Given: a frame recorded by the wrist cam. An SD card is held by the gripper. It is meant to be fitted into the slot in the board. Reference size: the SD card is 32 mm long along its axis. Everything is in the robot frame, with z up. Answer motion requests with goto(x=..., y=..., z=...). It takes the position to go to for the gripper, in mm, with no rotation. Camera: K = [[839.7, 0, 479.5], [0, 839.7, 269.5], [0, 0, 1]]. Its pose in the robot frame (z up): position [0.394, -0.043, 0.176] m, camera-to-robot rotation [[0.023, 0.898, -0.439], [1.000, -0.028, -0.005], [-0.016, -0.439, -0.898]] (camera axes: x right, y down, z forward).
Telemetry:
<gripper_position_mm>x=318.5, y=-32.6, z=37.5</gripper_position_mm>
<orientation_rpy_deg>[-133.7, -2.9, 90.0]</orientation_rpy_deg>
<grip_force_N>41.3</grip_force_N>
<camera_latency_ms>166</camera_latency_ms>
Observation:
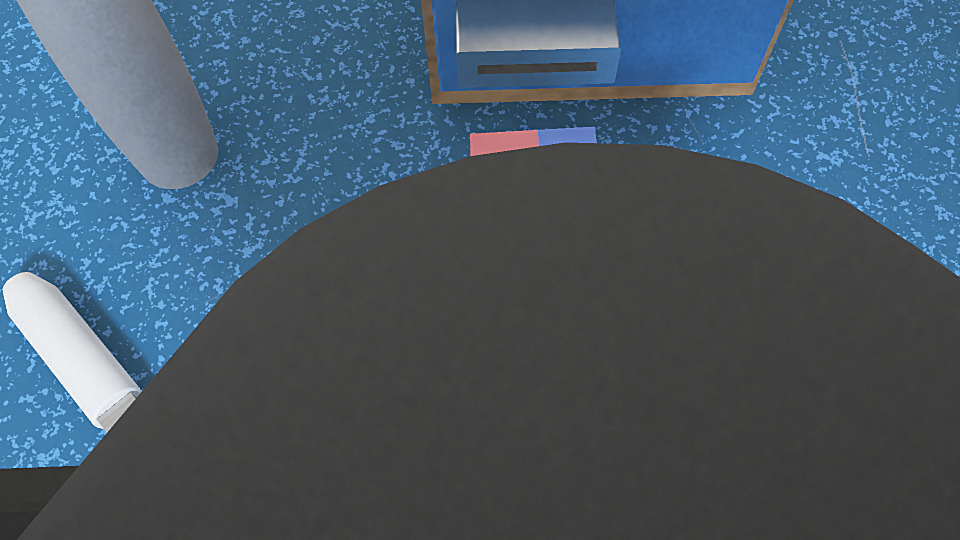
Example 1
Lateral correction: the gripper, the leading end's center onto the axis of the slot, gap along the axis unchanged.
goto(x=318.5, y=-30.5, z=34.4)
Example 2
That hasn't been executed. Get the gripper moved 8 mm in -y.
goto(x=318.5, y=-40.6, z=37.5)
